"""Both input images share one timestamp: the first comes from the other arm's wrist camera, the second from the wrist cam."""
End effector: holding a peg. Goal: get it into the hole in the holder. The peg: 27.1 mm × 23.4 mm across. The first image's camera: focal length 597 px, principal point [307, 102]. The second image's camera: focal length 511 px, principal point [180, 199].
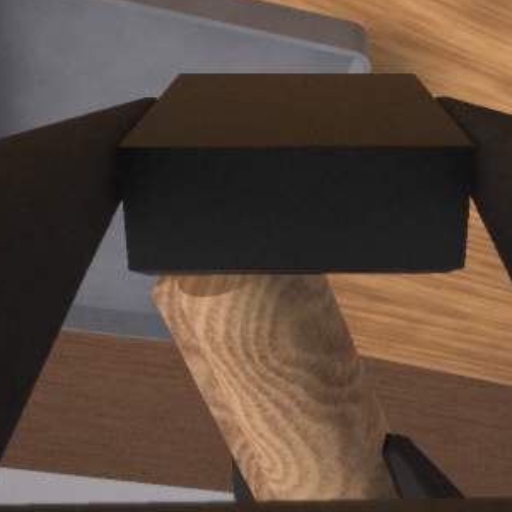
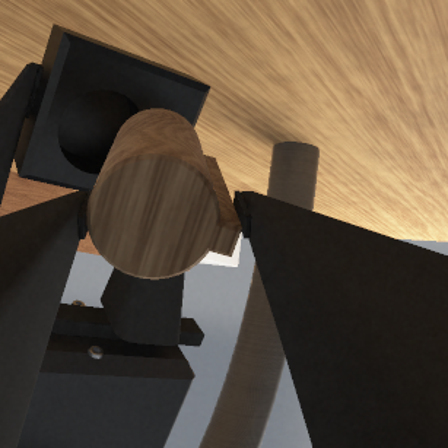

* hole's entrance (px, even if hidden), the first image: [325, 218]
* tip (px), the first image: [239, 253]
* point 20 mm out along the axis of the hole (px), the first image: [324, 326]
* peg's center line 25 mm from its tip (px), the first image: [294, 374]
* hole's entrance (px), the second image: [102, 133]
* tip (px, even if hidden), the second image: [157, 151]
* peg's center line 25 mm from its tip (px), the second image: [156, 176]
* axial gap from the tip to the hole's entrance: 6.7 mm
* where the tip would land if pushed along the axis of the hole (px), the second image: [149, 143]
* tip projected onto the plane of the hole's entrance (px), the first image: [238, 216]
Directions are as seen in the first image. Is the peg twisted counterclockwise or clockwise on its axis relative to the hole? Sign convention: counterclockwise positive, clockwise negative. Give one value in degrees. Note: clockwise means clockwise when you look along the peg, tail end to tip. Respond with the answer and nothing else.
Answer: +4
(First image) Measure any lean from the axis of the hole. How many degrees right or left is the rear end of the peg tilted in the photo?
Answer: 21° right.
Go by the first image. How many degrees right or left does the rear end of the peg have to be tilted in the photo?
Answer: 21° left.
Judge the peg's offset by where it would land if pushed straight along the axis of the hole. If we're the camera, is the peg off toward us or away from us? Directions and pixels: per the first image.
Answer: away from us
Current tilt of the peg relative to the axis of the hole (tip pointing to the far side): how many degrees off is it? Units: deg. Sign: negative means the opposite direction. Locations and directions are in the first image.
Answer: +1
